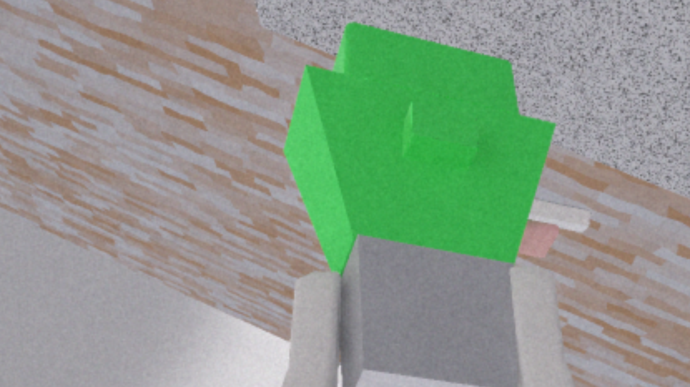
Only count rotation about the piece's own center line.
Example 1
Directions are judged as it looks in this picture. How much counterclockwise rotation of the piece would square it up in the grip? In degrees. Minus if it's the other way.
18
